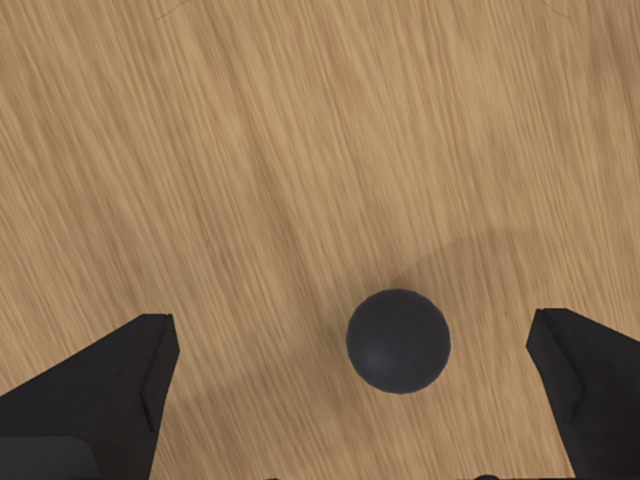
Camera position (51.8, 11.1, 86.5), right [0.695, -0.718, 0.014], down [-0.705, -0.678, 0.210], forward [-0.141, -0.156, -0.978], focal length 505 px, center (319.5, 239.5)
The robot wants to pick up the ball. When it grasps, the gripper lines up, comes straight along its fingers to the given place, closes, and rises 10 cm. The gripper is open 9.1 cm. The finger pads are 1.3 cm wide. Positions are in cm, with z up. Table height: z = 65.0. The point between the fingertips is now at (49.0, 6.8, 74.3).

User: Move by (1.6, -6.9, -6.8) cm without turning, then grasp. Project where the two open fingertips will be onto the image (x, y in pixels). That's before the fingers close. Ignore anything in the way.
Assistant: (376, 351) and (599, 348)

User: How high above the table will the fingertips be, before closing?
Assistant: 2.5 cm

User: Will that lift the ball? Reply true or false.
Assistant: false
